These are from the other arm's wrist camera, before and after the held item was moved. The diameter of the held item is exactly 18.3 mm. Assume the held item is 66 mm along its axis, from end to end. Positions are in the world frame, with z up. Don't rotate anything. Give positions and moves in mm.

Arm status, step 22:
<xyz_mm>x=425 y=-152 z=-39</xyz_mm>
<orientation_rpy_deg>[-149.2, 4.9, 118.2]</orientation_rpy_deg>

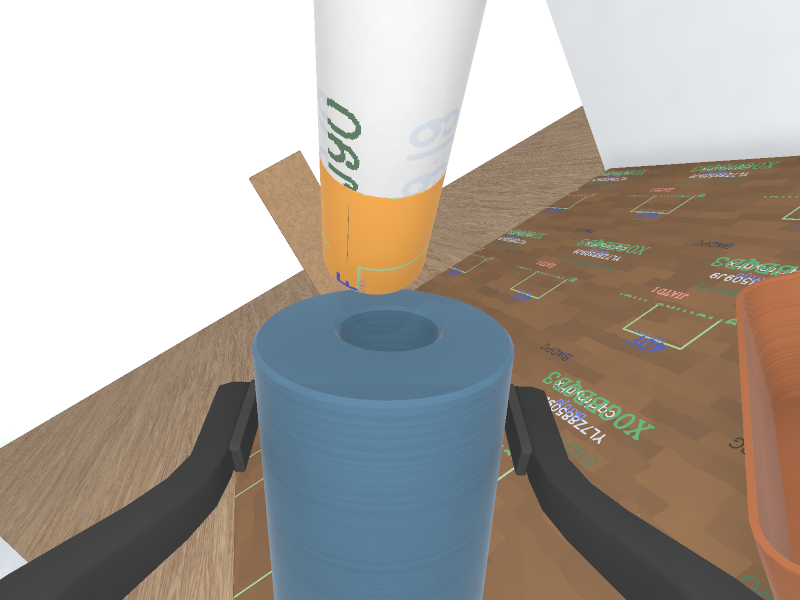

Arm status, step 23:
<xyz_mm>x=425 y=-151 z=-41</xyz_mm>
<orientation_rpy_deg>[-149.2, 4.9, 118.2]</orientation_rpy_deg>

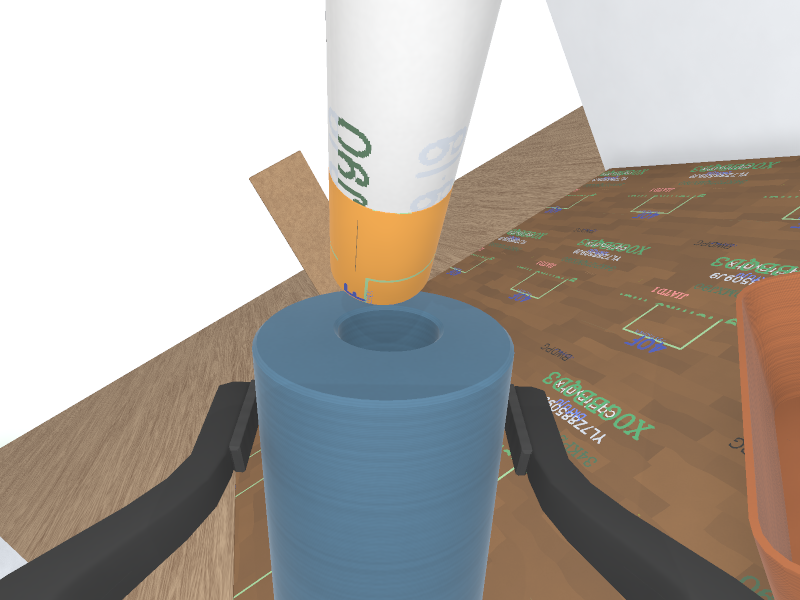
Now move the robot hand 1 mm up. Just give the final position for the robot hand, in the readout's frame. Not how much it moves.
x=425 y=-151 z=-40
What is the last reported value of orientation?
[-149.2, 4.9, 118.2]
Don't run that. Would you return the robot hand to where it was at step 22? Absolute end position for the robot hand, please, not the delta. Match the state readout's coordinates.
x=425 y=-152 z=-39
